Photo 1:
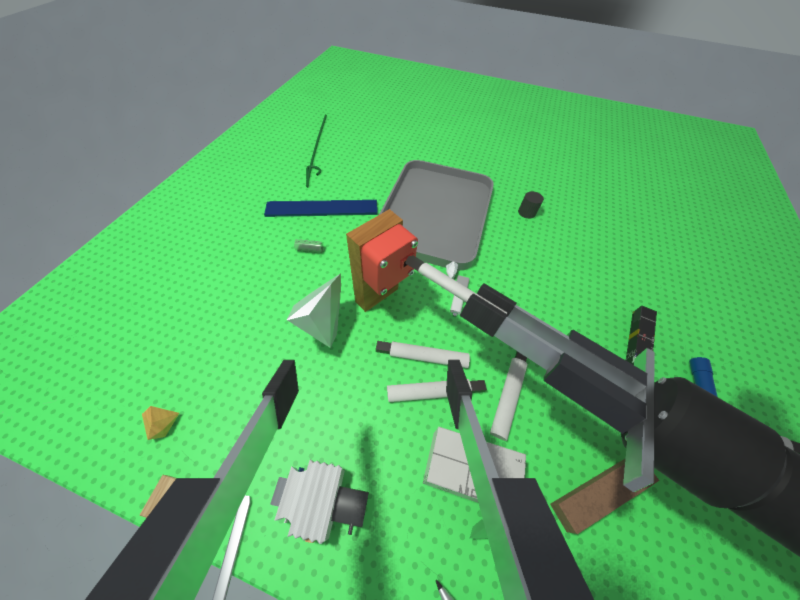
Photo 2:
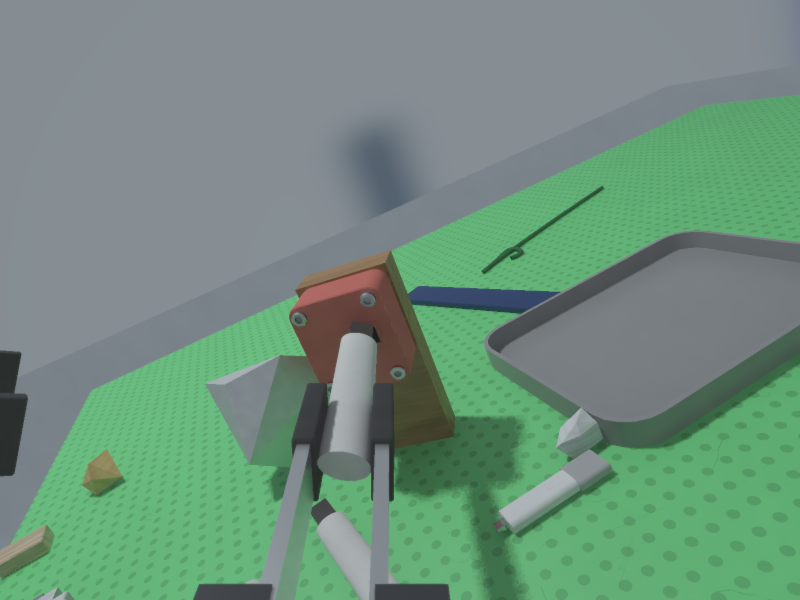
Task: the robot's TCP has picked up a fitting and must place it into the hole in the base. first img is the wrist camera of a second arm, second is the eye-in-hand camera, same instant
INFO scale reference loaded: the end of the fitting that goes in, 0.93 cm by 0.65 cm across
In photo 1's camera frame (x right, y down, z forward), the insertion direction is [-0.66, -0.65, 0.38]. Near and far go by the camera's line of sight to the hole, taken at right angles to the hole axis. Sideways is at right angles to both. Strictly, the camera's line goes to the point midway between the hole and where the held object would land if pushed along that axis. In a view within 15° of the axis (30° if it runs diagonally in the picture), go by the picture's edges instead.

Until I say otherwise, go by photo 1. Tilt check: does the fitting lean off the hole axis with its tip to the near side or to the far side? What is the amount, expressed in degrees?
5 deg to the near side
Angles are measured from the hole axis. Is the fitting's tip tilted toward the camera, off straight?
Yes.
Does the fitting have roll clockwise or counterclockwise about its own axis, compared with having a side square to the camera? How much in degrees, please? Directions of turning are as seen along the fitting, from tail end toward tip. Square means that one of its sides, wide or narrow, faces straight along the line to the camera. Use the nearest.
Can't tell exactly from this view: probably between 3 deg clockwise and 39 deg counterclockwise. I'd look again from closer, or from another side.
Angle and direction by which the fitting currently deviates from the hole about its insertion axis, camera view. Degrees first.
35° clockwise
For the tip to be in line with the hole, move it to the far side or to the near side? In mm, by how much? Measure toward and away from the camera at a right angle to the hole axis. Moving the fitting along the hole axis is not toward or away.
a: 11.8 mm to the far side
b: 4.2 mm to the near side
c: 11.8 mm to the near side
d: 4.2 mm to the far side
d
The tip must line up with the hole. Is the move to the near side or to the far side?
far side
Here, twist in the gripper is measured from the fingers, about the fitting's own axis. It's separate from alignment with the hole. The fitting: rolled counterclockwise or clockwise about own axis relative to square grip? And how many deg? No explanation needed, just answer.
14 deg clockwise
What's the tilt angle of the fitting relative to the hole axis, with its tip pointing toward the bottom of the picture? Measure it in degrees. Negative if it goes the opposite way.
+8
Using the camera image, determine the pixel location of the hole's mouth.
(408, 261)
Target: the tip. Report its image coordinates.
(409, 259)
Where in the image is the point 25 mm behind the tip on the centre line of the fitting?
(433, 274)
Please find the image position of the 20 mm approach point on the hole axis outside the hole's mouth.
(424, 276)
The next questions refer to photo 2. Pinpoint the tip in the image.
(360, 329)
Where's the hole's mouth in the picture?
(366, 337)
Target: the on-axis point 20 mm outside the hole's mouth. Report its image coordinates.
(356, 361)
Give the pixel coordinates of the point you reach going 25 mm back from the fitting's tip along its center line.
(357, 356)
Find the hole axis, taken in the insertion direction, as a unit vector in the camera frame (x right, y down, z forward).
[0.15, -0.41, 0.90]
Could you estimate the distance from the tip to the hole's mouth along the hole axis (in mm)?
1.0
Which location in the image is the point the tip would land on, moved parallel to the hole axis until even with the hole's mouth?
(361, 327)
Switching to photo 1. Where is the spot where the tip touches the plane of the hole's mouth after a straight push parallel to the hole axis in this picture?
(408, 258)
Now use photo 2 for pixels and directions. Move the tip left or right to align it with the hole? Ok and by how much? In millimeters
3.4 mm right
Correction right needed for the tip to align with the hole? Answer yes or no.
yes
